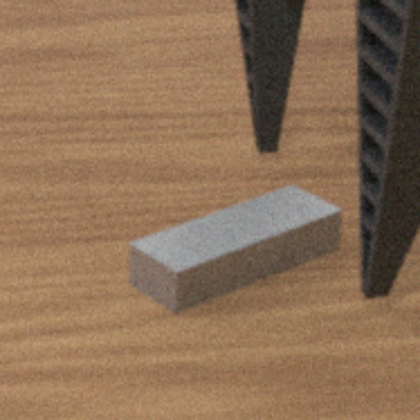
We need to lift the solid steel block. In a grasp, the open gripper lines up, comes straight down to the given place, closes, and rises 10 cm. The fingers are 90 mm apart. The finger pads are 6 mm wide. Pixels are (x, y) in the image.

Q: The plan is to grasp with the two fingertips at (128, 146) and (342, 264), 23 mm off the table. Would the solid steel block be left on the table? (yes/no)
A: yes
